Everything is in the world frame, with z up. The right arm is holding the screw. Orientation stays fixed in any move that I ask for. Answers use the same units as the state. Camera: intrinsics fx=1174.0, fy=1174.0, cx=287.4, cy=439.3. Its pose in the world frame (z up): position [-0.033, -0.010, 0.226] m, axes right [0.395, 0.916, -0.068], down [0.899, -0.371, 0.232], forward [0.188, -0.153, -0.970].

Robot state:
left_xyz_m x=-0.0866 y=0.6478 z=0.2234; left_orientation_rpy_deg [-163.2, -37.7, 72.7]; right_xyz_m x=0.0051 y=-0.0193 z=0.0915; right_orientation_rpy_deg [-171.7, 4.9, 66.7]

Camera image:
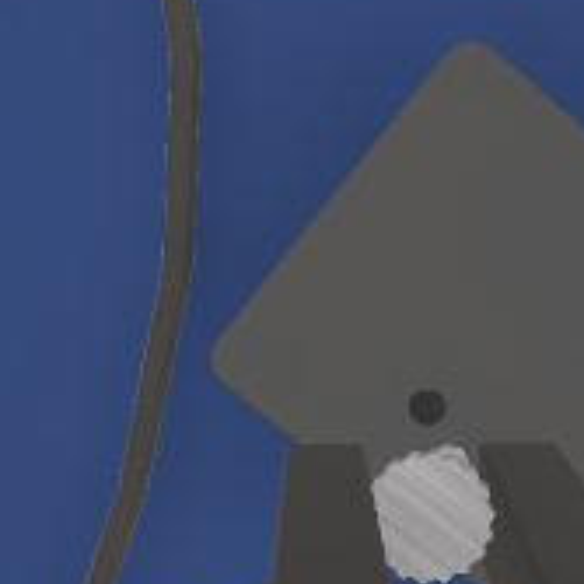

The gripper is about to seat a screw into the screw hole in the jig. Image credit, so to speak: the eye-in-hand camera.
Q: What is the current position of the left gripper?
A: x=-0.0866 y=0.6478 z=0.2234
